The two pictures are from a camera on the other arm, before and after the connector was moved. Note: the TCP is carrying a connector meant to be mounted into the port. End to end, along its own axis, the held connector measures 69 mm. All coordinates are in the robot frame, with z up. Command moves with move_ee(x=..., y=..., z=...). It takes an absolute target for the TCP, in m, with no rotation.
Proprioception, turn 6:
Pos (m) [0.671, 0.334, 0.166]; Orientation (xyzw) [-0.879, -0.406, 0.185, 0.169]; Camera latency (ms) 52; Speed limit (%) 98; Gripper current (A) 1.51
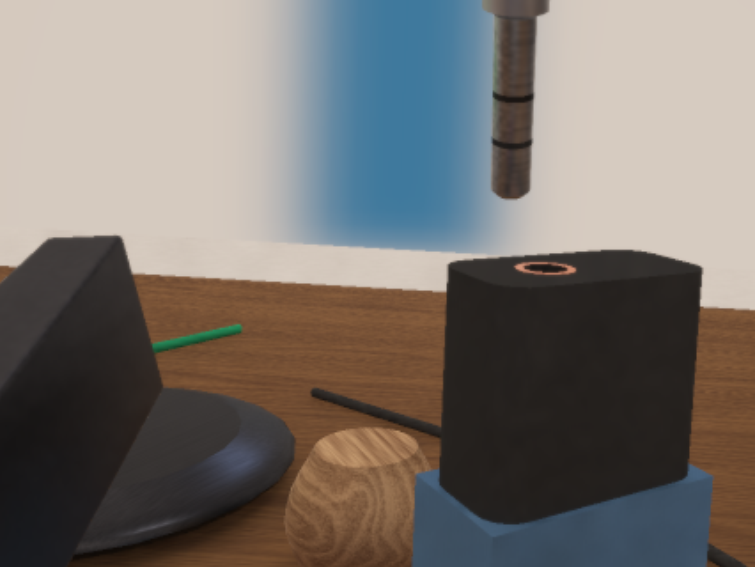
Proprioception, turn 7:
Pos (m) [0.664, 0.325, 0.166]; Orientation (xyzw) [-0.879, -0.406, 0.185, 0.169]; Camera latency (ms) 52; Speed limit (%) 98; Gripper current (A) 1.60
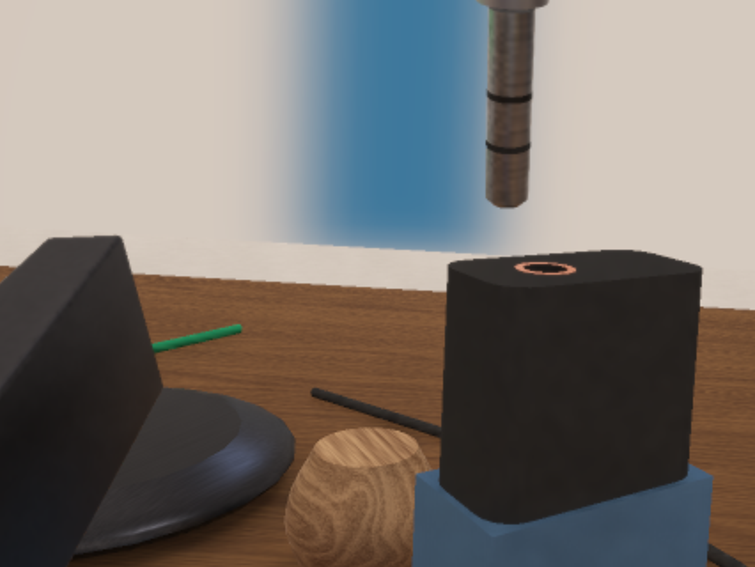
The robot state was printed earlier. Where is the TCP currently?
[0.664, 0.325, 0.166]
